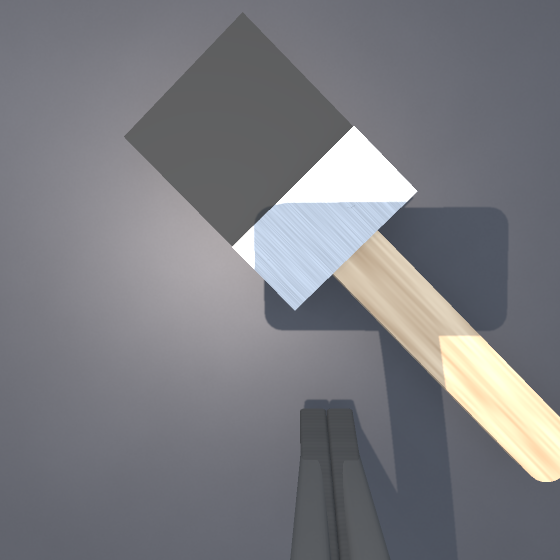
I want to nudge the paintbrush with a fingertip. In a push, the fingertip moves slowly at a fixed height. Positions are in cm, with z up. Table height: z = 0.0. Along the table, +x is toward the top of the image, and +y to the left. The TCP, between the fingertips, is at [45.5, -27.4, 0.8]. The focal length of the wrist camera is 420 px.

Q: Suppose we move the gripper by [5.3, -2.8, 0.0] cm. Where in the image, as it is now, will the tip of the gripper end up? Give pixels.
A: [420, 246]

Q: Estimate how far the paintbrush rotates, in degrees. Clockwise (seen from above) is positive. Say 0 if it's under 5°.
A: -24
